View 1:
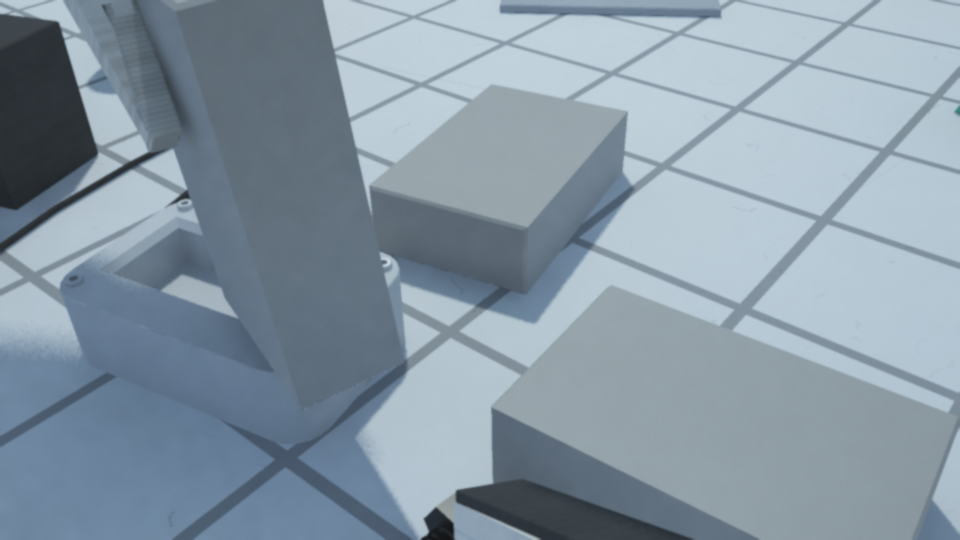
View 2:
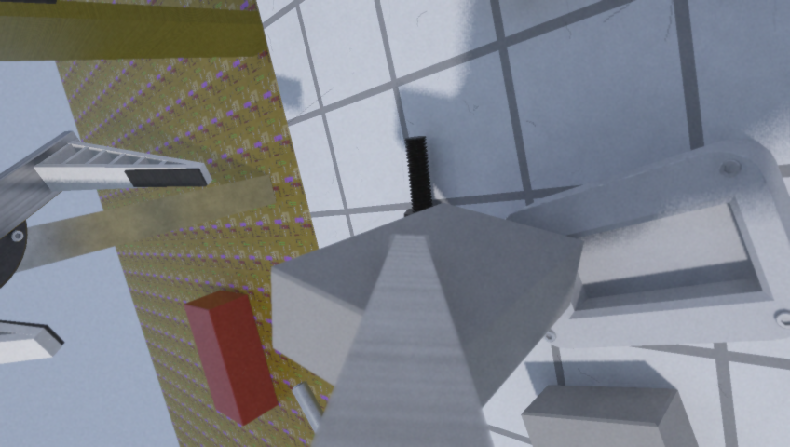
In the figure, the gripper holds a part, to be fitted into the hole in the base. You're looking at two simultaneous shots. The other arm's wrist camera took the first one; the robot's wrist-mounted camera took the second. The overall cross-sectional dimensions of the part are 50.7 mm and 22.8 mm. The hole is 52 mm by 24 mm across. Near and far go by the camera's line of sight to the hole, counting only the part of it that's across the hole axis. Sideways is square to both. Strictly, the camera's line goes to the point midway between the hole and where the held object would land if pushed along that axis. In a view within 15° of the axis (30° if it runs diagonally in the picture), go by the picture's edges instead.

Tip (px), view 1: (308, 330)
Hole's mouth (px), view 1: (220, 268)
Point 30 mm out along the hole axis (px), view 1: (196, 165)
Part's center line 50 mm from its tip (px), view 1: (247, 121)
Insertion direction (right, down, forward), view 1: [0.02, 0.82, 0.58]
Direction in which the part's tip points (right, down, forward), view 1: [0.13, 0.84, 0.52]
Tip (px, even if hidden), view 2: (503, 250)
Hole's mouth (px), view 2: (638, 266)
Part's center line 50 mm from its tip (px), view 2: (423, 302)
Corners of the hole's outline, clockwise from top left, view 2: (546, 246), (728, 204), (761, 294), (571, 313)
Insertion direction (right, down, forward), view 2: [0.69, -0.26, 0.68]
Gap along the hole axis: 5.1 mm
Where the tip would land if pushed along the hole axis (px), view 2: (511, 246)
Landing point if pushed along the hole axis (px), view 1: (311, 348)
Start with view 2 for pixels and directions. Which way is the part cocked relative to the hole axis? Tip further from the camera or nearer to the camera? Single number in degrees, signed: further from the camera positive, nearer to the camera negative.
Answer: 7
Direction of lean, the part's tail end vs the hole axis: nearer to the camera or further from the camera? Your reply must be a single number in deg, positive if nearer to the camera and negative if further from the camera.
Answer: 7
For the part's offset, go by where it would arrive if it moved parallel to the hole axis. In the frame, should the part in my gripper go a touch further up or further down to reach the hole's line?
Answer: down
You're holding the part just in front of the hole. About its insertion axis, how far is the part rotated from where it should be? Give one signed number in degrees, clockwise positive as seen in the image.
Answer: +31°
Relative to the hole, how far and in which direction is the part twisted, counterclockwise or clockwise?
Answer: It's twisted 31° clockwise.
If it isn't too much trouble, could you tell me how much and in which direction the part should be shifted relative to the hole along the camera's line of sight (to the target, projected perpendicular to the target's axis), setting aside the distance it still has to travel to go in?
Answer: 31.0 mm toward the camera
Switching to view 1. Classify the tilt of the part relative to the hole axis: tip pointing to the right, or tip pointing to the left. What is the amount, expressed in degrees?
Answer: Right, 5°
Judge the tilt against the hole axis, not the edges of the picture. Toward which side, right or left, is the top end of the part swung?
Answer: left
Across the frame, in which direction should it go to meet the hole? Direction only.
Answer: left
